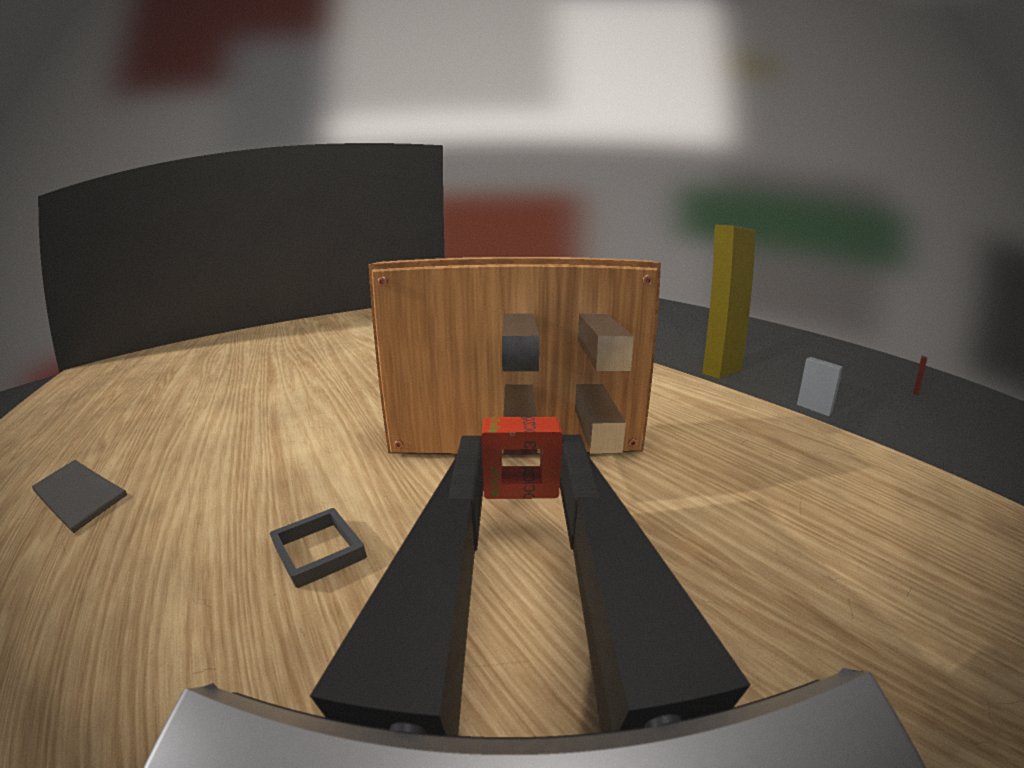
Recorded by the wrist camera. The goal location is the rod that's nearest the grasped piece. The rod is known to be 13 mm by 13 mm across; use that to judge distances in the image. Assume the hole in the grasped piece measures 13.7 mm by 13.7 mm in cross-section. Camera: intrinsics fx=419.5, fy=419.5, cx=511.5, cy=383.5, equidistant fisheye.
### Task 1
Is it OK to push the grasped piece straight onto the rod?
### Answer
Yes. It's lined up and straight, so push it straight on.

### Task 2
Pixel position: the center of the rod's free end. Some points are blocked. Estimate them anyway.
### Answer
(520,439)

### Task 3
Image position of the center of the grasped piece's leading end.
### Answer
(521,449)

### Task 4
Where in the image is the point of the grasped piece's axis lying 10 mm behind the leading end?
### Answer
(521,463)

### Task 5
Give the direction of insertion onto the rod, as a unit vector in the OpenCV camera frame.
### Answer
[0.00, -0.34, 0.94]

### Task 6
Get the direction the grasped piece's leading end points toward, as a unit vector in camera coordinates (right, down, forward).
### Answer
[0.00, -0.34, 0.94]

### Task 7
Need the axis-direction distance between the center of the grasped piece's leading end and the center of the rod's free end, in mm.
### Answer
8.3 mm

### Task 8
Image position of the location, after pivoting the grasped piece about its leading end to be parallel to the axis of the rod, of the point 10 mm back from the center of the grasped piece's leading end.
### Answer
(521,463)

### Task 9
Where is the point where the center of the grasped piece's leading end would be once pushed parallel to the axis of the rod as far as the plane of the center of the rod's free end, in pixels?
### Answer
(520,439)

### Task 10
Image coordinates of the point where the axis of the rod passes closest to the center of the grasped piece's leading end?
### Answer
(521,450)
